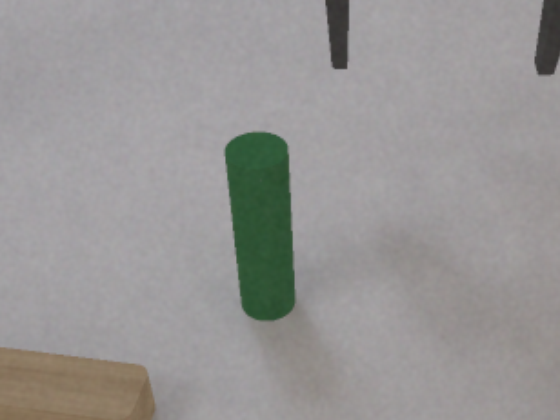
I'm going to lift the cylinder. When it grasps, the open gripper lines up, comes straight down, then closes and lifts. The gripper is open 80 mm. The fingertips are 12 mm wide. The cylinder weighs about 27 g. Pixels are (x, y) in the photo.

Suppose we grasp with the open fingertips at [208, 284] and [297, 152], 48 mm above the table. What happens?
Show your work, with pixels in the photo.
Way in: clear.
The fingers overlap it by 29 mm from their tips.
Width at the pads: 21 mm
Once gripped, the pads press on it head-on.
Weight: about 27 g
Center of mass: [262, 231], 1 mm horizontally from the middle of where it's gripped
The pads can hold that.
Answer: It's held firmly, and lifts cleanly.
